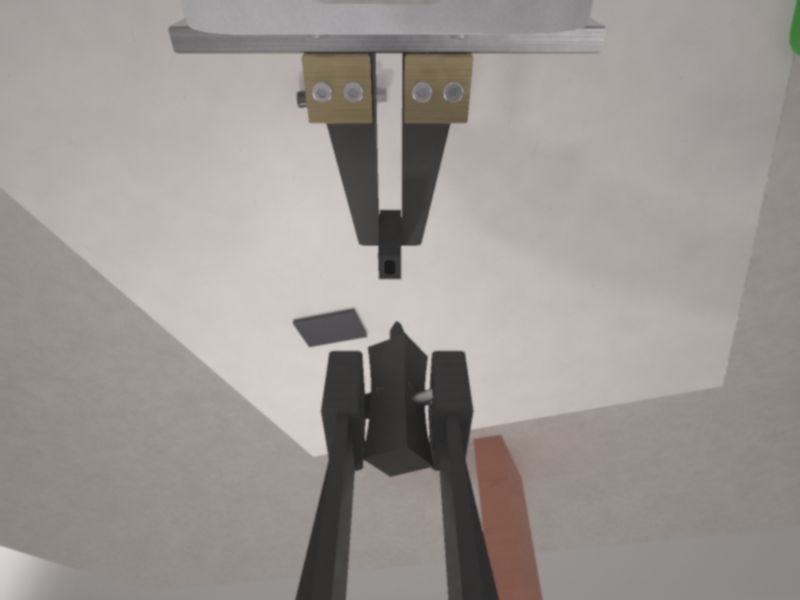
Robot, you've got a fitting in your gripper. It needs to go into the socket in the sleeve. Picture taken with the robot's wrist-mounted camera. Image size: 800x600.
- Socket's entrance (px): [389, 267]
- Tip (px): [398, 323]
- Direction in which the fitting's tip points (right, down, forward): [0.00, -0.75, 0.66]
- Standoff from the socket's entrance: 24.7 mm
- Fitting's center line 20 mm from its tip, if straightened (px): [398, 382]
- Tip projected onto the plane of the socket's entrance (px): [398, 264]
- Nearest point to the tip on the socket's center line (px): [388, 326]
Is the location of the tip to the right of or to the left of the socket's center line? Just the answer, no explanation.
Right
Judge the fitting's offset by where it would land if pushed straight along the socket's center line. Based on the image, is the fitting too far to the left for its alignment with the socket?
No
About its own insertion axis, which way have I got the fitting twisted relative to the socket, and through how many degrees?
Counterclockwise, through 31.1 degrees.
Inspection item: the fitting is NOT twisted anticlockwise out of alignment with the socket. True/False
False
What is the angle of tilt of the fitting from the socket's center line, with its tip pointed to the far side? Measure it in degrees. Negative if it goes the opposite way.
-0.3
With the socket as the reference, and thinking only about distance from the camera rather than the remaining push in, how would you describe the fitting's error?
Closer to the camera than the target
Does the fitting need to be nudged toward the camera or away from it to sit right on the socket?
Away from it
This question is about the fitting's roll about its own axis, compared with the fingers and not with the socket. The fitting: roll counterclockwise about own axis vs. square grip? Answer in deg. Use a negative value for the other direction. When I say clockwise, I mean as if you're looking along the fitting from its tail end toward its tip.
31.1
